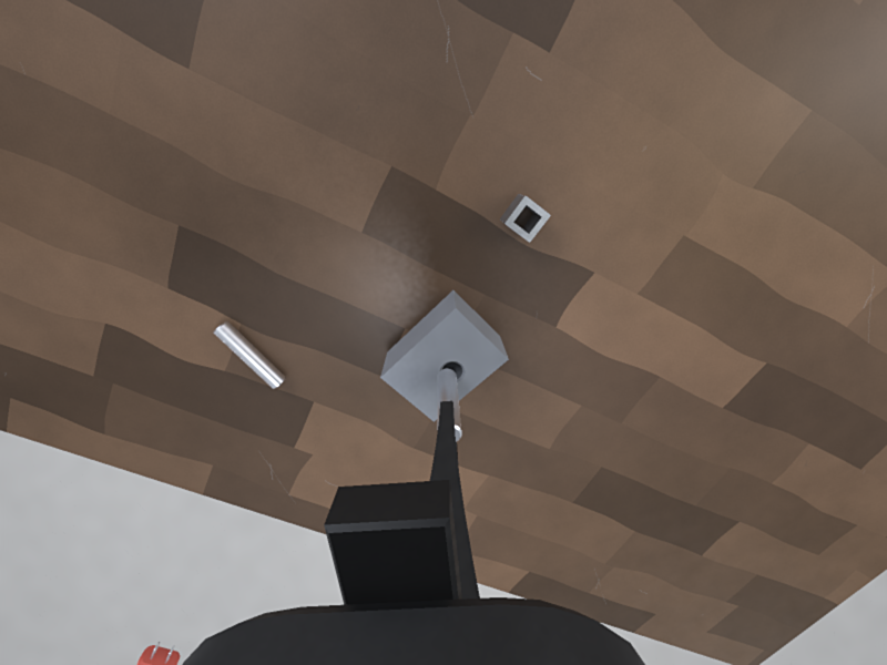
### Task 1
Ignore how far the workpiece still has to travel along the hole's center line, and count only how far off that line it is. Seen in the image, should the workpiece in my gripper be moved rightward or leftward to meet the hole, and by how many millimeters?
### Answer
Rightward, 3.1 mm
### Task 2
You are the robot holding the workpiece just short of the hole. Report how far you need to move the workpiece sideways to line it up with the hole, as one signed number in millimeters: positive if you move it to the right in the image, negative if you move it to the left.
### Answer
+3.1 mm
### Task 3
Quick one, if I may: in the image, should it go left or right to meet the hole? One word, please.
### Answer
right
